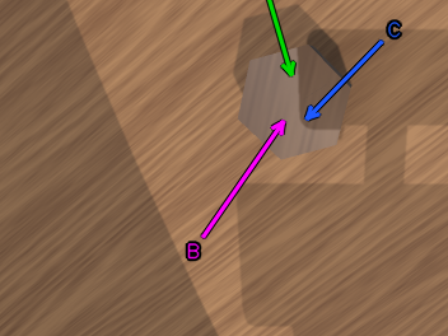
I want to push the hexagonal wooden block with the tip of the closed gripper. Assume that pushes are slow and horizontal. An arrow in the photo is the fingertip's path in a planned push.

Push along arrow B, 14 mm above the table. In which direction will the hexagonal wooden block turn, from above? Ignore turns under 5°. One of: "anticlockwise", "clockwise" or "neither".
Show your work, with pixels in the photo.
The push goes from [203, 236] to [282, 122].
In the photo, it goes mostly up.
The center of mass is at [297, 101].
The push's line passes through the center of mass.
Pushing up, through the center of mass, slides it with almost no turn.
Answer: neither
